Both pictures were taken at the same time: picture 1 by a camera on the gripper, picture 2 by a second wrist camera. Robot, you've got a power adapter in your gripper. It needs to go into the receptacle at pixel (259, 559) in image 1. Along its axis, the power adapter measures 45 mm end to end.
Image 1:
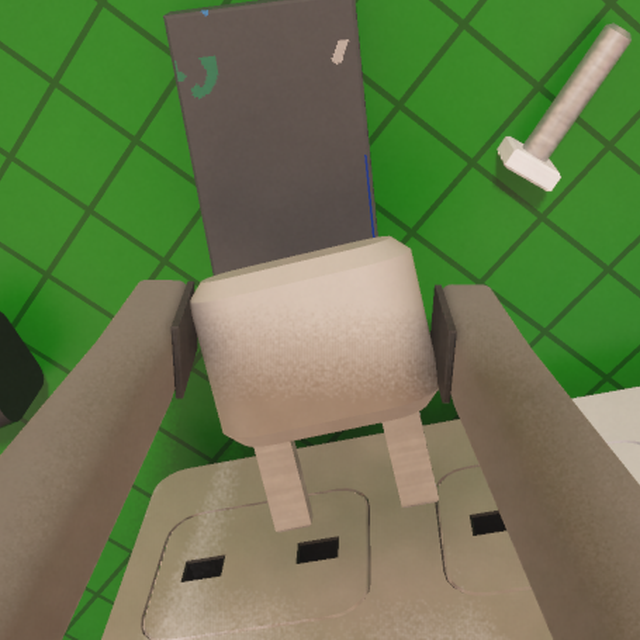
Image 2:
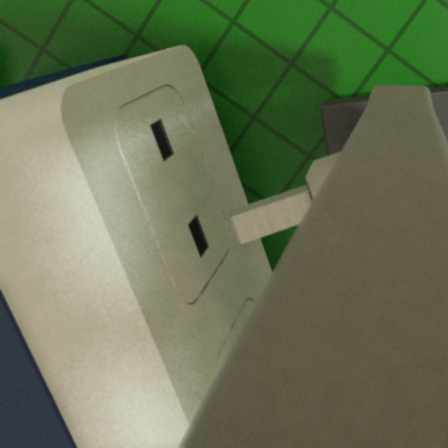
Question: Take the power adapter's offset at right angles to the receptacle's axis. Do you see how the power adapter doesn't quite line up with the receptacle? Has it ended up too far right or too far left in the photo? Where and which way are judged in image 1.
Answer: It's ended up too far right.
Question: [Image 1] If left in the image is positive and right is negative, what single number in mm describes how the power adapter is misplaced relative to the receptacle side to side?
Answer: -18.9 mm
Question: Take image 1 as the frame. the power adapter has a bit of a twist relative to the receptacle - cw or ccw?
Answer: ccw
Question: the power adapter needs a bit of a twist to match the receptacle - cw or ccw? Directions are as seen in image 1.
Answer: cw
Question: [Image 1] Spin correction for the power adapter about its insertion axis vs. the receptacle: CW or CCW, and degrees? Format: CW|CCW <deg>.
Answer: CW 3
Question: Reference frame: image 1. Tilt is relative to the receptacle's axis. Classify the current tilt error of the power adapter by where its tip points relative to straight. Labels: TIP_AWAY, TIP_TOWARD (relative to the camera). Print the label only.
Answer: TIP_TOWARD
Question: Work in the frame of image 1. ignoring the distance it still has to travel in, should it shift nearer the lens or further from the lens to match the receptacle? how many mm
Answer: further from the lens, 9.0 mm
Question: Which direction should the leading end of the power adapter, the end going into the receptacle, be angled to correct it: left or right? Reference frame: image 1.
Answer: right
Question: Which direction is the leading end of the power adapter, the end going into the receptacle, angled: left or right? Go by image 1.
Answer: left
